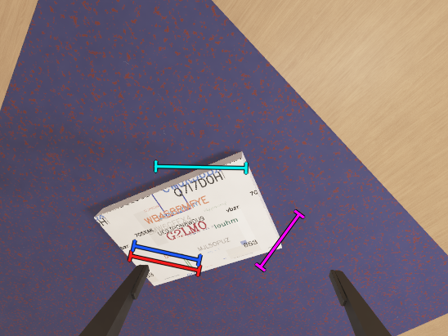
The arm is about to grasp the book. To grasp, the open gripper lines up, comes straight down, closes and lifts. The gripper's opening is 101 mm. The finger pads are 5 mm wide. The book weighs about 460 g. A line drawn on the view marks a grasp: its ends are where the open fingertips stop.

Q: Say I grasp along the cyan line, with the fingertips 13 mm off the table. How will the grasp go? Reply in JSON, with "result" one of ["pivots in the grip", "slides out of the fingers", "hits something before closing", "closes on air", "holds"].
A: {"result": "hits something before closing"}
